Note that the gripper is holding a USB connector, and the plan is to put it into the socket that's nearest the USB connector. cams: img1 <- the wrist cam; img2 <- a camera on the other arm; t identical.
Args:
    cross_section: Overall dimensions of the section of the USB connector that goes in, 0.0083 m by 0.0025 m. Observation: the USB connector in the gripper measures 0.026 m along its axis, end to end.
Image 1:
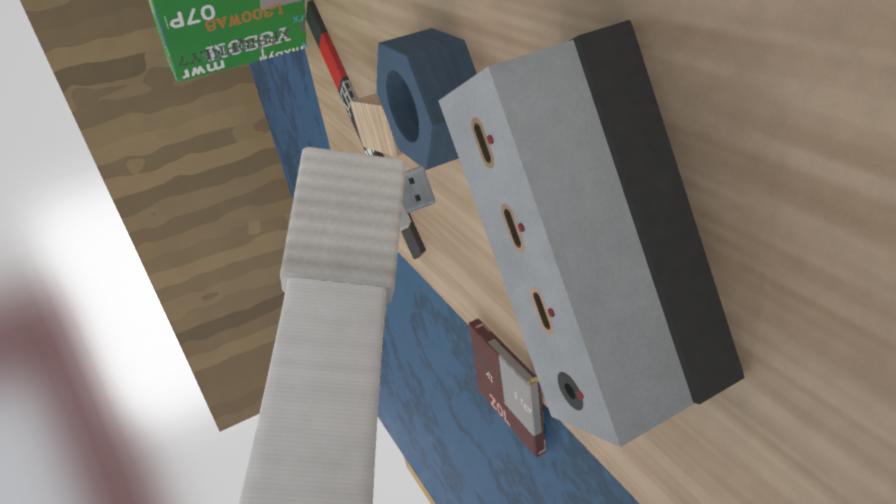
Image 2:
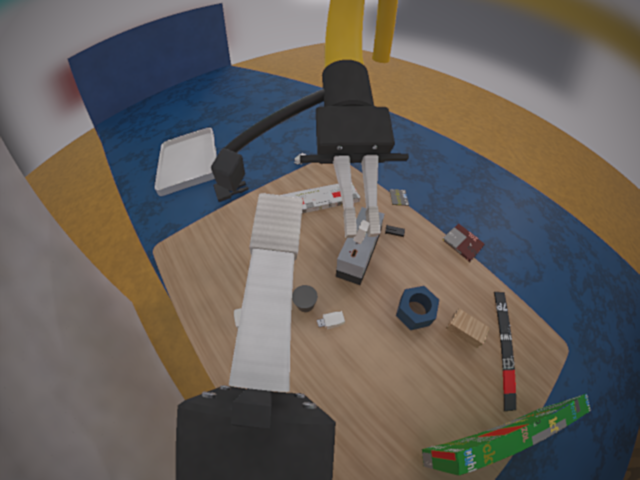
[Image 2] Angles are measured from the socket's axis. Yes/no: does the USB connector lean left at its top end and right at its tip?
no
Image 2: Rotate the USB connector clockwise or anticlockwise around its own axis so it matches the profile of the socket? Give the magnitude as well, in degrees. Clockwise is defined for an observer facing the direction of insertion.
0°
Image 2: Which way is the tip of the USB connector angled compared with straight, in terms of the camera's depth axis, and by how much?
Away from the camera, 2°
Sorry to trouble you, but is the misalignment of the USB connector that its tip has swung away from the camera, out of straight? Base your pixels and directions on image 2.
Yes
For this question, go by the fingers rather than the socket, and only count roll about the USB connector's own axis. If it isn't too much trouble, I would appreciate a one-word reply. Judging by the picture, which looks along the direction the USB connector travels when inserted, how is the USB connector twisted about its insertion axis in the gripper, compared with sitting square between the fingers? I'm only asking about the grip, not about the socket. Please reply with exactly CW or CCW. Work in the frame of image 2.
CW
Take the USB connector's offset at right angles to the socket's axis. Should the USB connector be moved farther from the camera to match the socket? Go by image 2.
No
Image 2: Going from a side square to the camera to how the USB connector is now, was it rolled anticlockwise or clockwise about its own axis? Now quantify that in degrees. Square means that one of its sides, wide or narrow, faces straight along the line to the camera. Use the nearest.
Unclear from this view: somewhere between 5° clockwise and 31° anticlockwise. I'd look again from closer, or from another side.
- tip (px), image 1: [429, 184]
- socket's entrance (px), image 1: [482, 143]
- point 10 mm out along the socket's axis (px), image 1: [441, 157]
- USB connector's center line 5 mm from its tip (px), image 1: [406, 192]
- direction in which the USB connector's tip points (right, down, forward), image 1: [0.92, -0.36, 0.16]
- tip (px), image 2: [357, 241]
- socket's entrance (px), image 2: [354, 253]
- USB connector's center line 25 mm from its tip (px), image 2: [364, 226]
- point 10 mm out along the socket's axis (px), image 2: [355, 247]
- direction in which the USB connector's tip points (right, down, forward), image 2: [-0.15, 0.56, 0.81]
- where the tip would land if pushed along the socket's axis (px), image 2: [356, 250]
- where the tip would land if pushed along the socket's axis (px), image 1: [488, 162]
